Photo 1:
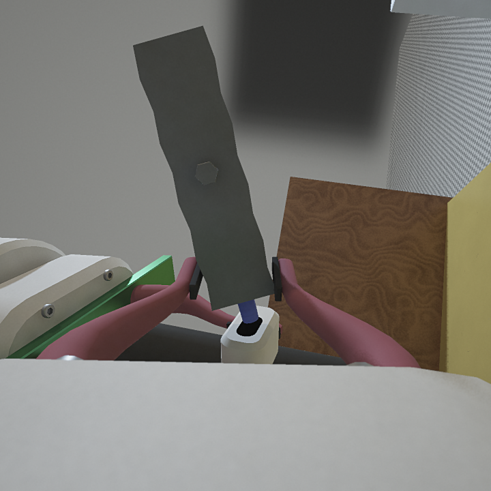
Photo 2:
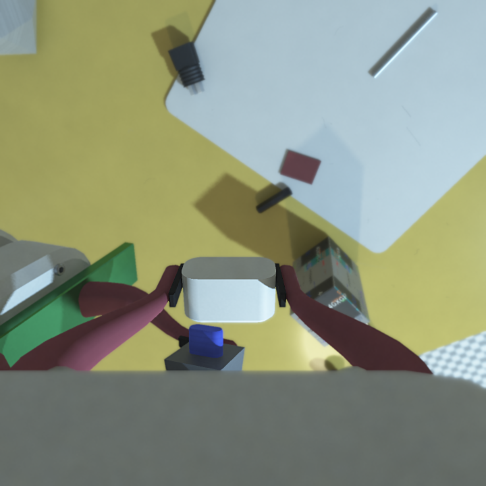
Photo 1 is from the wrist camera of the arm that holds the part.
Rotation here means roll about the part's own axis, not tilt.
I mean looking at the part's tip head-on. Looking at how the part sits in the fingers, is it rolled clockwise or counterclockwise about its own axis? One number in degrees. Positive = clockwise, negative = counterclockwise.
4
